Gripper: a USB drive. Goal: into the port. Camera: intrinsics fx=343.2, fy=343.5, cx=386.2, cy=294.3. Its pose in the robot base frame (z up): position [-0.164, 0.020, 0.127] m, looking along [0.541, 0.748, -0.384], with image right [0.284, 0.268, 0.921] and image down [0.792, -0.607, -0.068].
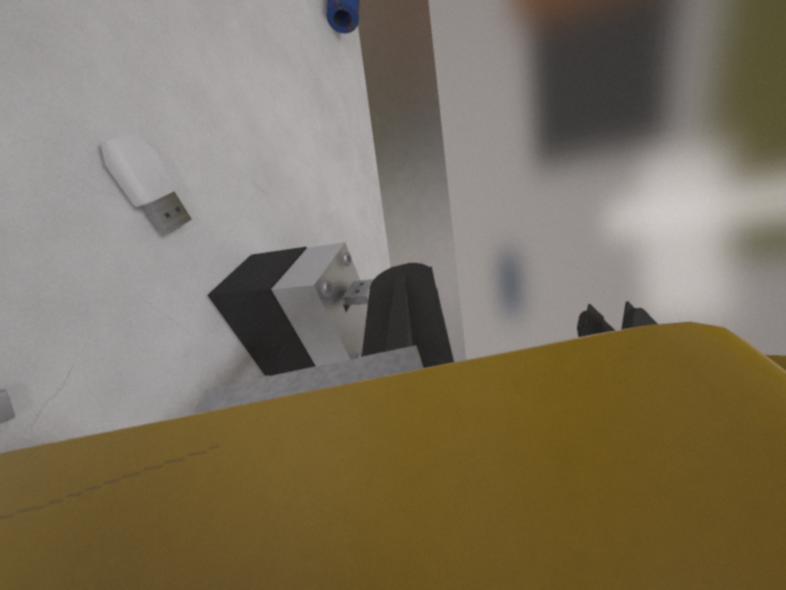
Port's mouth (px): (349, 299)
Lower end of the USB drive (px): (349, 292)
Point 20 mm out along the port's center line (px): (391, 296)
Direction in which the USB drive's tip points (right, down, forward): [-0.92, 0.06, 0.39]
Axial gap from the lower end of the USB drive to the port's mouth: 1.9 mm
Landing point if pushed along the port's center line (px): (345, 293)
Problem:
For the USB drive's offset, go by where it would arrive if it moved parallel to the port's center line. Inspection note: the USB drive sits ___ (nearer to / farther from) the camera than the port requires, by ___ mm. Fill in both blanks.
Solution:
Nearer to, 2.9 mm
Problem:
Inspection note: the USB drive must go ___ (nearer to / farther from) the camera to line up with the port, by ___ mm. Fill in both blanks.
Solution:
Farther from, 2.9 mm
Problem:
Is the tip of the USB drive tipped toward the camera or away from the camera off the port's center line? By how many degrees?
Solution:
0 degrees
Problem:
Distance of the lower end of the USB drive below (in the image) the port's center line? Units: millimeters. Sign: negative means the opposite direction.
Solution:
-2.8
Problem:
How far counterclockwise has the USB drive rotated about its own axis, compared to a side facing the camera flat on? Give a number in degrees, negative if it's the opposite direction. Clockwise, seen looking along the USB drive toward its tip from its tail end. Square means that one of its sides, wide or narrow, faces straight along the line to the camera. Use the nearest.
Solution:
34
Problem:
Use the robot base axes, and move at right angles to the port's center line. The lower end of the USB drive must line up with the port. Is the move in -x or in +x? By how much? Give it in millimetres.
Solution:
+x, 4.0 mm
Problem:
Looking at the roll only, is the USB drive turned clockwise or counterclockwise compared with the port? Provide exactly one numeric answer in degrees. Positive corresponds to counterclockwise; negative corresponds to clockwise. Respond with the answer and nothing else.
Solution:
-1
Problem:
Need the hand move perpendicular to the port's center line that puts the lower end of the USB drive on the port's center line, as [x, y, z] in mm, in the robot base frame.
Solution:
[4.0, 0.8, 0.0]
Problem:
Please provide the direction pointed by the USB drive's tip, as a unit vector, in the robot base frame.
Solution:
[-0.01, 0.01, -1.00]
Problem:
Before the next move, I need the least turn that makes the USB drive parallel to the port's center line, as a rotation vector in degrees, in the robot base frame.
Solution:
[0, 0, 0]
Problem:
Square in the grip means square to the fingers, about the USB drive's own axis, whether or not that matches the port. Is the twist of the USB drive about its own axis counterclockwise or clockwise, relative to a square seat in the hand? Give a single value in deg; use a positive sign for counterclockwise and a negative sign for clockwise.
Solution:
0
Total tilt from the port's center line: 1 degree
